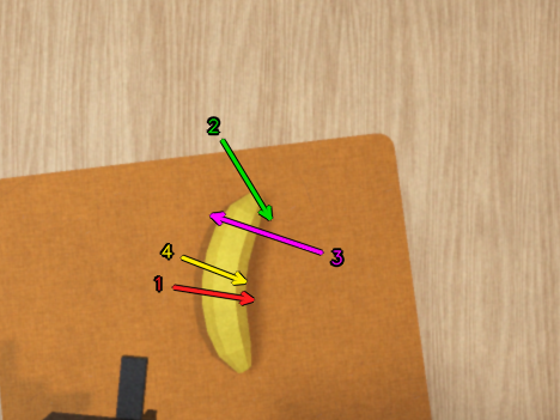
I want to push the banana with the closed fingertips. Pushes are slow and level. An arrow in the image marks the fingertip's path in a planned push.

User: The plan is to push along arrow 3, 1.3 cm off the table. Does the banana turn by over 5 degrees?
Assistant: Yes
